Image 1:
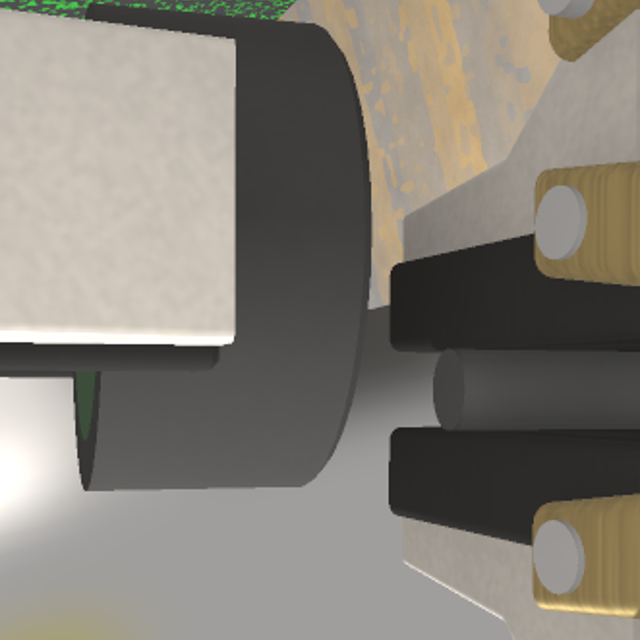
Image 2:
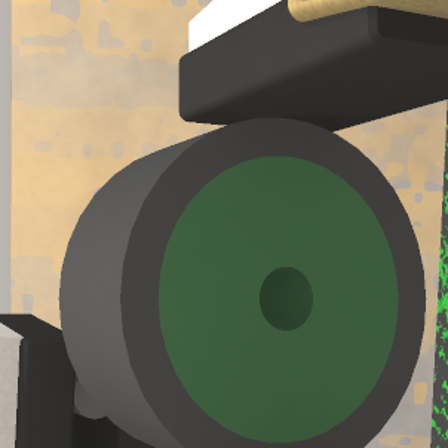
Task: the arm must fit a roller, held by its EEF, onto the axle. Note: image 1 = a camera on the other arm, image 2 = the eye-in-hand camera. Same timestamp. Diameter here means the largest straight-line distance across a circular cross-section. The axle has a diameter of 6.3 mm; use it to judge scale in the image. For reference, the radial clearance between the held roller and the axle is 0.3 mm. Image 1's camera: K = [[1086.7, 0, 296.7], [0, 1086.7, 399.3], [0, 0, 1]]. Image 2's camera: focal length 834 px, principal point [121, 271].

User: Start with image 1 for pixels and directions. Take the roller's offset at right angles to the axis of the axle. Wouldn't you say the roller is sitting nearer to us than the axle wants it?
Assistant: No
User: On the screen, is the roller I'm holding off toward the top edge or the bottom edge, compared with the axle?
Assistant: top
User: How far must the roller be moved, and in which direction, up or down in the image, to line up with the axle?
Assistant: 10.2 mm down
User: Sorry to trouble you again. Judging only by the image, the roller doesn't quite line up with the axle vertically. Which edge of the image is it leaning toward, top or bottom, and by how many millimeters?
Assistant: Top, 10.2 mm
